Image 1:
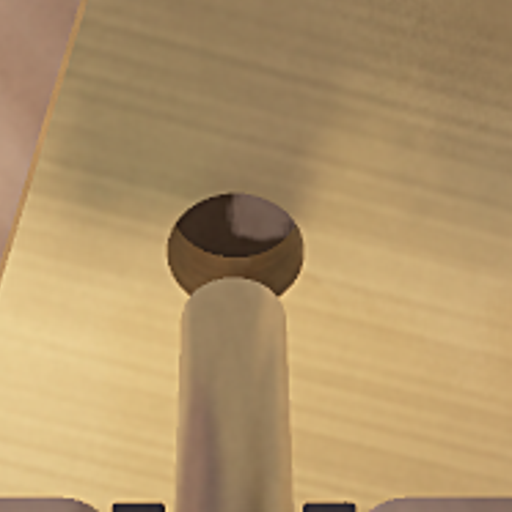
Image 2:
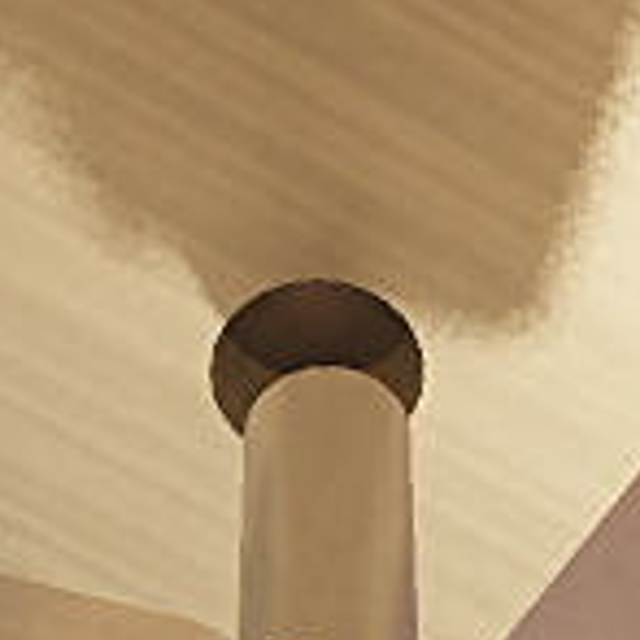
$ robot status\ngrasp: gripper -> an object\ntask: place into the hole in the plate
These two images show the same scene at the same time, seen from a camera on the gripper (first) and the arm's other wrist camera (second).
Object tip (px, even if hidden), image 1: (233, 314)
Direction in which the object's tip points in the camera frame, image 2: [0.00, -0.36, 0.93]

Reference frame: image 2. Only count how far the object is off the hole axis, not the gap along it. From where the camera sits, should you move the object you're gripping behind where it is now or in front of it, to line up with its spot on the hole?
Behind

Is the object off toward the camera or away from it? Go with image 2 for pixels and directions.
toward
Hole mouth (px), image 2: (317, 372)
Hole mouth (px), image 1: (235, 252)
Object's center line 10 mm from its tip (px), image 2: (327, 603)
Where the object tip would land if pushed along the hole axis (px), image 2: (327, 351)
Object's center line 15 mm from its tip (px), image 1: (233, 493)
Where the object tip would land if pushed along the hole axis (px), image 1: (233, 266)
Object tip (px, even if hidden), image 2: (327, 425)

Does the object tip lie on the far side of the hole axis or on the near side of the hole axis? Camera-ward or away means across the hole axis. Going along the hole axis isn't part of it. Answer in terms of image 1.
Far side

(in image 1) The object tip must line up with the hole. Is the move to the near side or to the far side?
Near side
